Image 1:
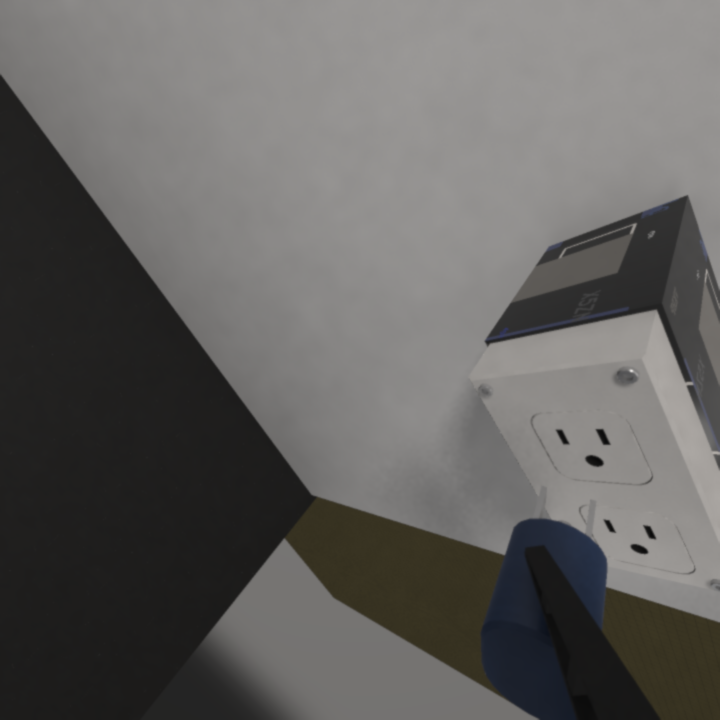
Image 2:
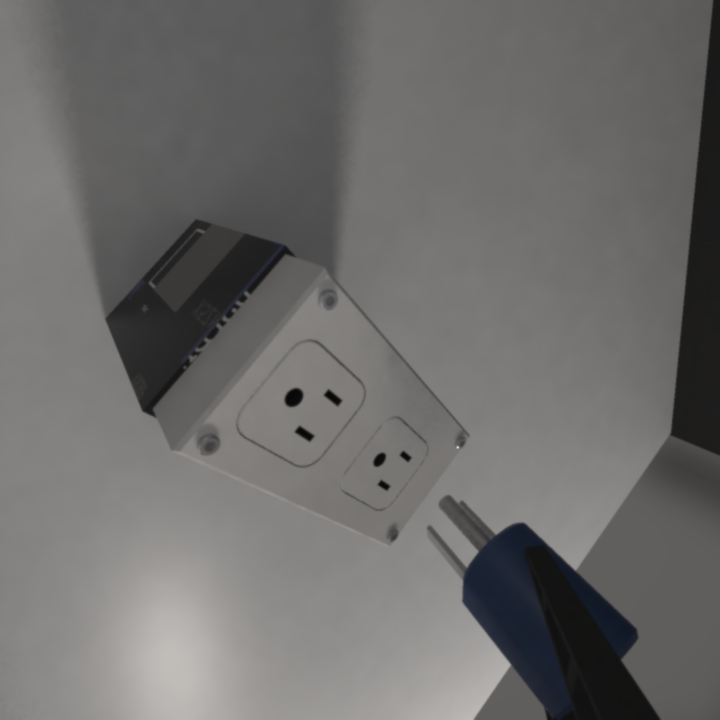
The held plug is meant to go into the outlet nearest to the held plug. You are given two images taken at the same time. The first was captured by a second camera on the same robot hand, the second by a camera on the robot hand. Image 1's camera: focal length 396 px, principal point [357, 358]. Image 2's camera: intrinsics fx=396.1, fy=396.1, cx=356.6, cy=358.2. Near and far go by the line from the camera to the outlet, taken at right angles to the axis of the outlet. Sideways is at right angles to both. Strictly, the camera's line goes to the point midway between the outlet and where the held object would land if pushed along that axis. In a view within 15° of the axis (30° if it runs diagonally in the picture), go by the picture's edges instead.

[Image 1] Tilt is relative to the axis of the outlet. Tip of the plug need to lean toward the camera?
Yes
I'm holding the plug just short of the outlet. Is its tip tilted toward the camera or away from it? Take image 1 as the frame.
Away from the camera.
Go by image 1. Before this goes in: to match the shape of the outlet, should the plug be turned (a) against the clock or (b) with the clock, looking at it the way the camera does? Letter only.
a
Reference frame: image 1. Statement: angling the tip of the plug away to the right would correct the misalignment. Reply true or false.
true
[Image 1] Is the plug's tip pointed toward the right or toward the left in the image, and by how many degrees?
Toward the left, 4°
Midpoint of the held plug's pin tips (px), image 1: [566, 511]
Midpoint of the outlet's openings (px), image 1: [587, 448]
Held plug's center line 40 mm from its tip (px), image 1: [539, 642]
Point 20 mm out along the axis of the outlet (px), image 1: [573, 494]
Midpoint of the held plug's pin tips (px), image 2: [443, 509]
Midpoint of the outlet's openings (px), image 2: [388, 465]
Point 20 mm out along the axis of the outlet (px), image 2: [429, 500]
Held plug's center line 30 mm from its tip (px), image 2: [527, 602]
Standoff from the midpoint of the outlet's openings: 25.9 mm
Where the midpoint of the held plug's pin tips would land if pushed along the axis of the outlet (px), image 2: [388, 463]
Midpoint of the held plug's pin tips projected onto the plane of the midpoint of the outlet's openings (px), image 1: [586, 449]
